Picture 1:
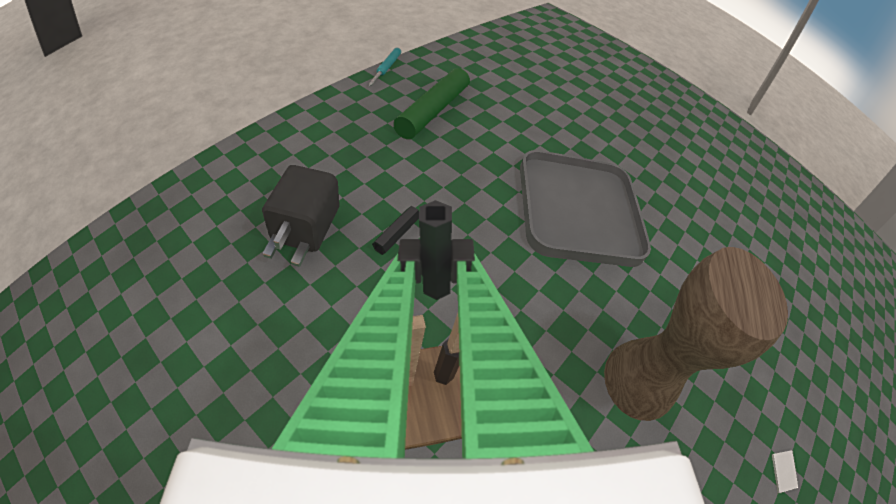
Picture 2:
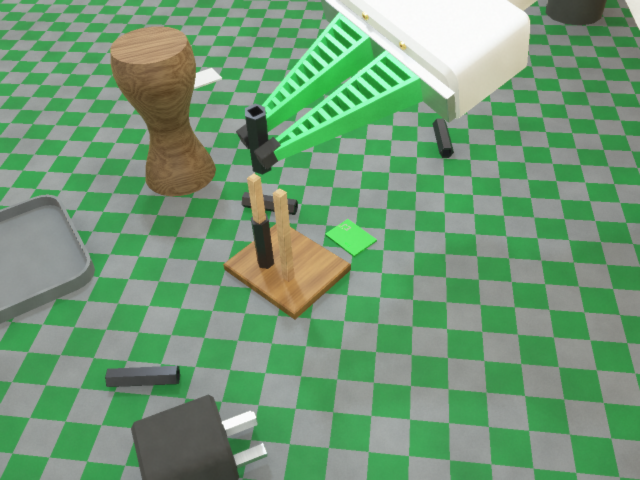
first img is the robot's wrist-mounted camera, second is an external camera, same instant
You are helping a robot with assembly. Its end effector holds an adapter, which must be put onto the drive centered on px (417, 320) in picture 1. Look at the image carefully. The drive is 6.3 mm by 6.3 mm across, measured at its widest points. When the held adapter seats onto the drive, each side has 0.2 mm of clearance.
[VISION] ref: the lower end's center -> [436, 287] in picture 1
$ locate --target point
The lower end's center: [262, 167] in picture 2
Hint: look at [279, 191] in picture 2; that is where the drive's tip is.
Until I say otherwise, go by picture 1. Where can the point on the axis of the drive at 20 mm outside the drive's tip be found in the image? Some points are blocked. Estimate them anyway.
[421, 298]

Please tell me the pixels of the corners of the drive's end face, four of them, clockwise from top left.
[410, 316], [422, 314], [424, 325], [412, 327]

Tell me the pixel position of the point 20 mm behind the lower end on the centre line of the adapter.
[436, 257]

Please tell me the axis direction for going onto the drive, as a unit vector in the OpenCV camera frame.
[-0.13, 0.58, 0.80]

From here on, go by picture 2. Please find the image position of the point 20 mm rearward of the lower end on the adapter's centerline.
[259, 143]

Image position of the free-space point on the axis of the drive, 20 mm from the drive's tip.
[276, 166]

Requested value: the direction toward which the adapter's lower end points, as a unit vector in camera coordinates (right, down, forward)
[0.01, 0.59, 0.80]

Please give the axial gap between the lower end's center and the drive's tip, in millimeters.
18.2

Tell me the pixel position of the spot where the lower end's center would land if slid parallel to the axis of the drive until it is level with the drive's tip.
[265, 190]

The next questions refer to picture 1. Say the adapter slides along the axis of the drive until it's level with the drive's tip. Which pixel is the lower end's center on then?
[432, 308]

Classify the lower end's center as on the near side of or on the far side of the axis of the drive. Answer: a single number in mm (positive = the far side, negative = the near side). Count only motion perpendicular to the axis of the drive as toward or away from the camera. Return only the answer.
7.4

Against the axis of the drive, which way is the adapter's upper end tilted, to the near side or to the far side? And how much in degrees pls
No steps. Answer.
2 deg to the far side

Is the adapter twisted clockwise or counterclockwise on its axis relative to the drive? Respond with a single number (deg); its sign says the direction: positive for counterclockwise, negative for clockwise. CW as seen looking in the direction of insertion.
-14

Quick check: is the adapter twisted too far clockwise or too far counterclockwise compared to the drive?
clockwise

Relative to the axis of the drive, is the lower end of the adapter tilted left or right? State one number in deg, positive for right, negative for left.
8

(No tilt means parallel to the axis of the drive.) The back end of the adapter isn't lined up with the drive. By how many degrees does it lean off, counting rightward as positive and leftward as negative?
-8°
